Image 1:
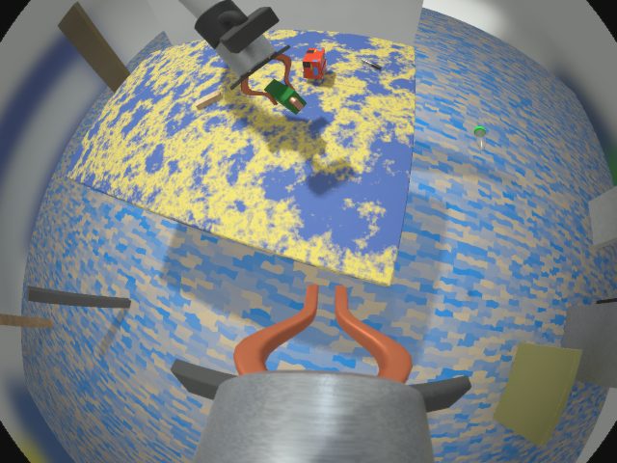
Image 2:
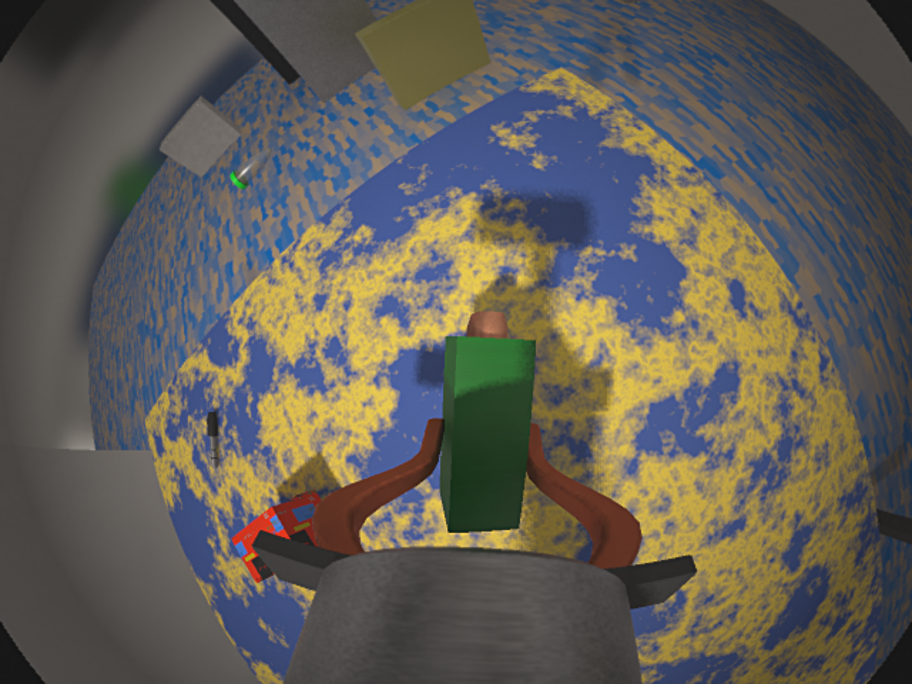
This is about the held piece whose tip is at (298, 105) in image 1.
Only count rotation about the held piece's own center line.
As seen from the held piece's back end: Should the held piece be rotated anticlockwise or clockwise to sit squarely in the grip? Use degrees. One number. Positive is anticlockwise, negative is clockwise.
12
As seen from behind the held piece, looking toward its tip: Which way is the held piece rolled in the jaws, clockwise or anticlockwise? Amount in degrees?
12° clockwise
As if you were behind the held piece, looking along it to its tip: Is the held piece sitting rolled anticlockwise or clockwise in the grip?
clockwise
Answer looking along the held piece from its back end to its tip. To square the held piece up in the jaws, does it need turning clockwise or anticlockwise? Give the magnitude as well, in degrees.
12° anticlockwise
